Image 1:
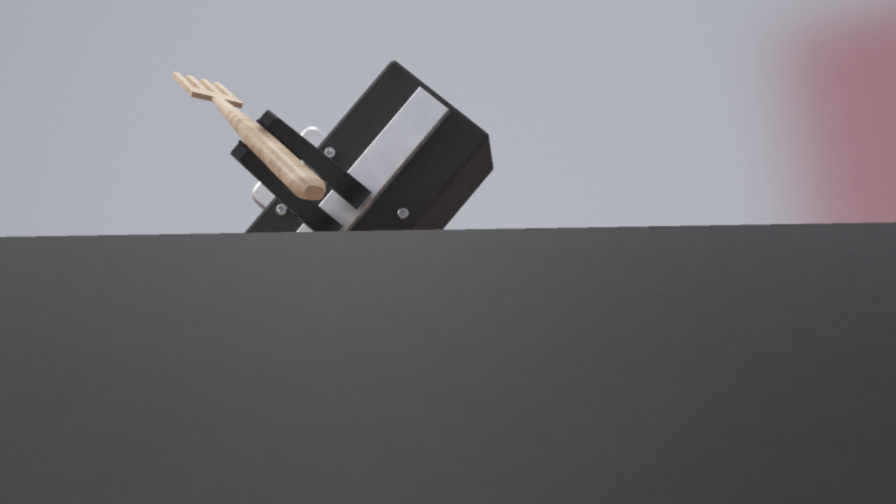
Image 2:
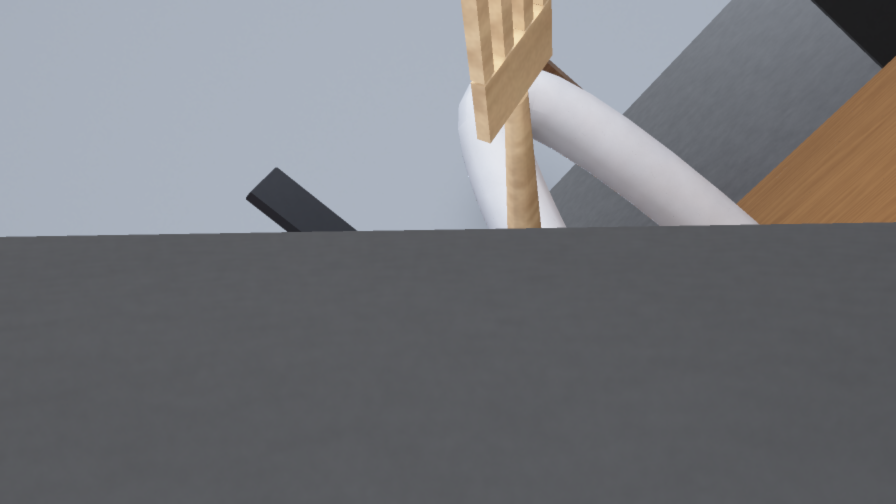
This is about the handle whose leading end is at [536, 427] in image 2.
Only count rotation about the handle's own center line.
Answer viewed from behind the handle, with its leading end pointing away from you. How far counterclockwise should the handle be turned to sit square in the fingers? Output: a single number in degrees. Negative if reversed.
+27.5
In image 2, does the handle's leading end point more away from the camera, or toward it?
Away
